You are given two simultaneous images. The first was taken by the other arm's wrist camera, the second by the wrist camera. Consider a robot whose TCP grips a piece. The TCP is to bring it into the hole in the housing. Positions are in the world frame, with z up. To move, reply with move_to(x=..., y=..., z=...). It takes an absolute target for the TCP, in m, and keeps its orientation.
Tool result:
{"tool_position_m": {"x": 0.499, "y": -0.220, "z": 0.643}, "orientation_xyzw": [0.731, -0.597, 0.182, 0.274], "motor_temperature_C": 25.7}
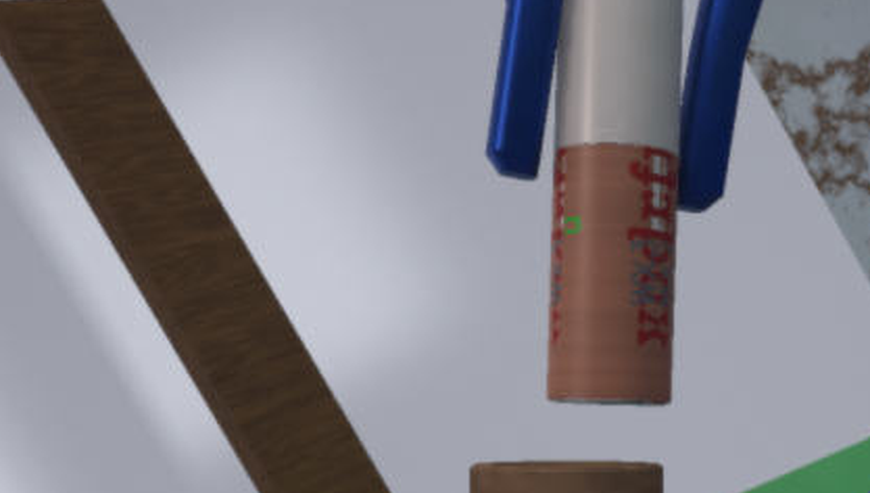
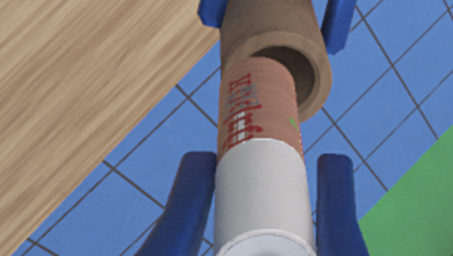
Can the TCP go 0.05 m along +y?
move_to(x=0.499, y=-0.170, z=0.643)
